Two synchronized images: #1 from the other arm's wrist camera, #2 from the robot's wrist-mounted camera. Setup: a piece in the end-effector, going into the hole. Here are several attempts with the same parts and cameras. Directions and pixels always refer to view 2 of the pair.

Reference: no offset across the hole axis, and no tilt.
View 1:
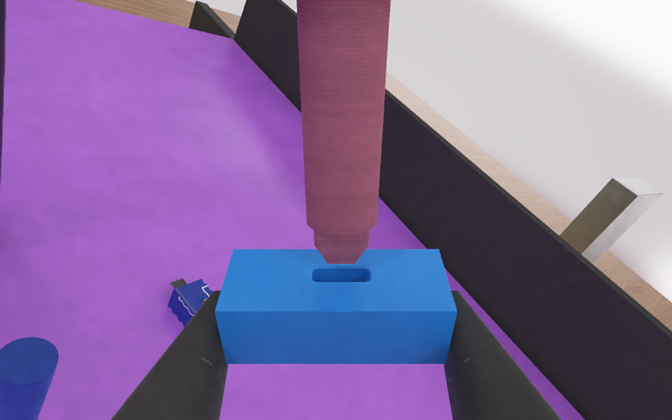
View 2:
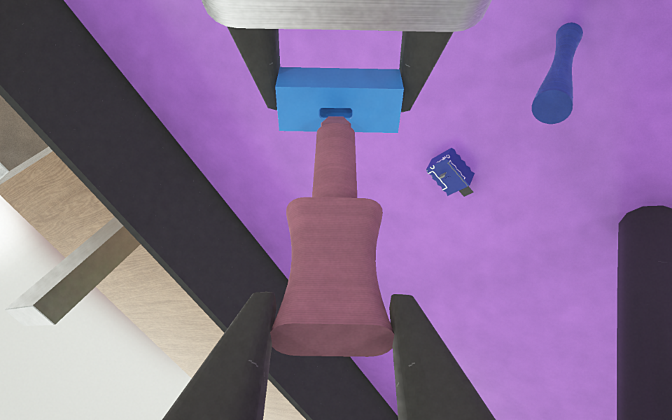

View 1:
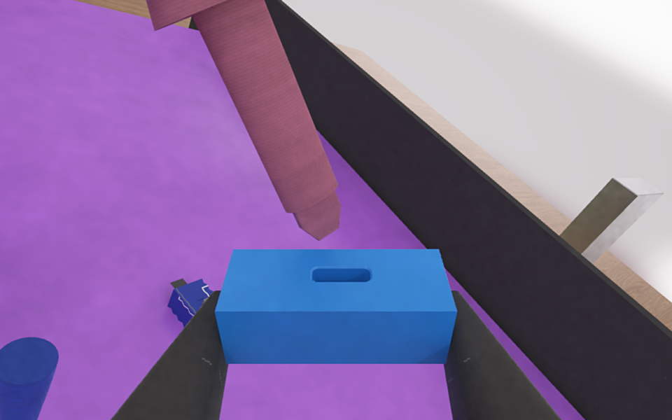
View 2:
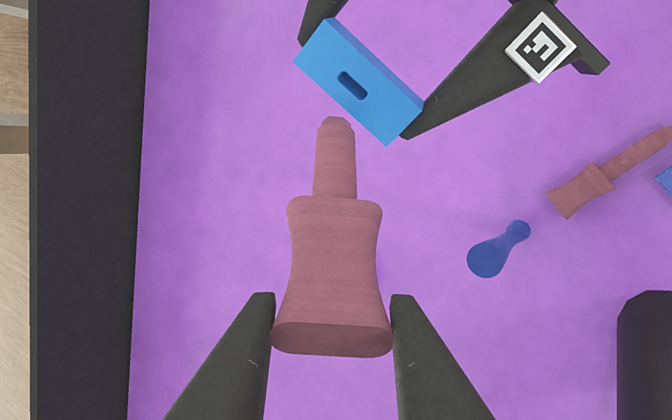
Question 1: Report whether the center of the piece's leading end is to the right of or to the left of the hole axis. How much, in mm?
Left, 6 mm

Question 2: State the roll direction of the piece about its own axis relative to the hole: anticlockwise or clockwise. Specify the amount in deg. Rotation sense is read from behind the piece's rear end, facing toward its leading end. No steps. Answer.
Anticlockwise, 32.4°
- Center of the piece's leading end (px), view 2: [336, 118]
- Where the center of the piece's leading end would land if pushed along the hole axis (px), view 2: [336, 117]
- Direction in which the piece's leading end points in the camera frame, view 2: [0.01, -0.68, 0.73]
